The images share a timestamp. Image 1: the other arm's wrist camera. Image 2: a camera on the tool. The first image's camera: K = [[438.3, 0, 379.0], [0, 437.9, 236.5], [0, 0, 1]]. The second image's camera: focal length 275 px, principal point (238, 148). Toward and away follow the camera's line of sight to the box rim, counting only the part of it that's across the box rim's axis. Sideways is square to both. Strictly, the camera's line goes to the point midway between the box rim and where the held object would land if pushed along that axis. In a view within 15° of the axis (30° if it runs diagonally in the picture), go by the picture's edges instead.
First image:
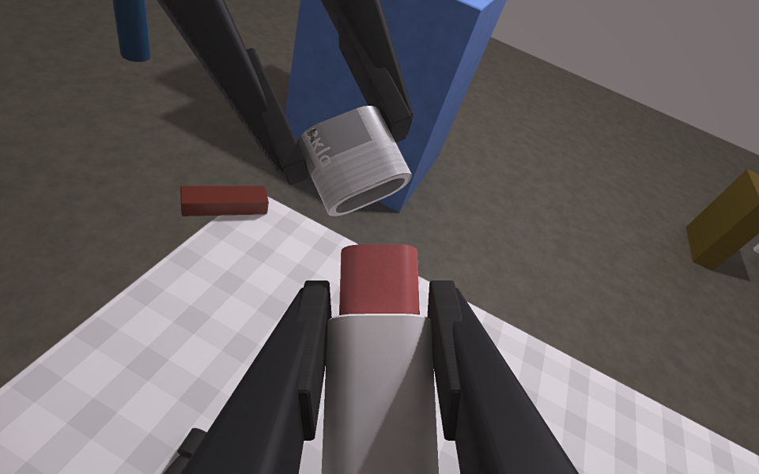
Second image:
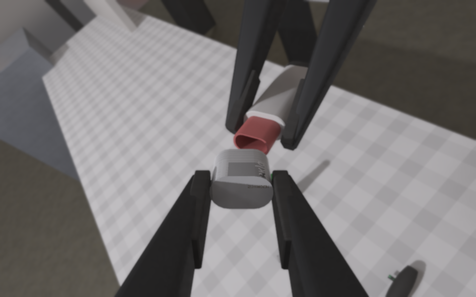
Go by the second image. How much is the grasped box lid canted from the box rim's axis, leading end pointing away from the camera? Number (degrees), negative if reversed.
+20
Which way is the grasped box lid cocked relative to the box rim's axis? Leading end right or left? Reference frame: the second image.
Left
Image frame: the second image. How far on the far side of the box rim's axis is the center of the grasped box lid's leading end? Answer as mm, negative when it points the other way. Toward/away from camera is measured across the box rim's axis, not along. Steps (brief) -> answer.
The second image: leading end at (241, 164), box rim at (250, 144)
The first image: leading end at (370, 195), box rim at (379, 252)
Let g be the gap along the axis, d the offset away from the second image's camera, and s the offset to the right in the second image
s ≈ 1.7 mm
In the second image it looks 10.5 mm out along the axis: 0.69 g + 0.72 d - 0.01 s = 10.5
In the first image it looks 16.5 mm out along the axis: 0.94 g - 0.31 d - 0.15 s = 16.5
Solving: g = 17.2 mm, d = -1.9 mm
=> -1.9
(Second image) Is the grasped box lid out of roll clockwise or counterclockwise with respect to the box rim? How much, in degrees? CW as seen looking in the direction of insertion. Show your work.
Across its leading end, its midline runs from (214, 164) to (268, 164)
Matched to the box rim, that would run from (214, 163) to (268, 164)
So it's rolled about 2° counterclockwise
=> Counterclockwise, 2°
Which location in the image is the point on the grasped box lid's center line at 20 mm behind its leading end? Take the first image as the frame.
(342, 138)
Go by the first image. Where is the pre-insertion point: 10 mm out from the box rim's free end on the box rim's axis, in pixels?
(378, 219)
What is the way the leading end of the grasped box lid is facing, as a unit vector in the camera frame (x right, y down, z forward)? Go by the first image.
[0.42, 0.89, -0.18]
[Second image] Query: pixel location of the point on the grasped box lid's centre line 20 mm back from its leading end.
(241, 189)
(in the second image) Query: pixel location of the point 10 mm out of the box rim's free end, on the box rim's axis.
(243, 155)
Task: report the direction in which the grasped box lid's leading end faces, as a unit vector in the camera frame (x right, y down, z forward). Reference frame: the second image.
[0.01, -0.49, 0.87]
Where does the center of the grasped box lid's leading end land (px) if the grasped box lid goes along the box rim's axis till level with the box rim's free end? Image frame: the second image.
(254, 144)
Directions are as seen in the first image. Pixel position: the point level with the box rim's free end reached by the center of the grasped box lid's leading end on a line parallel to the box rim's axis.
(370, 250)
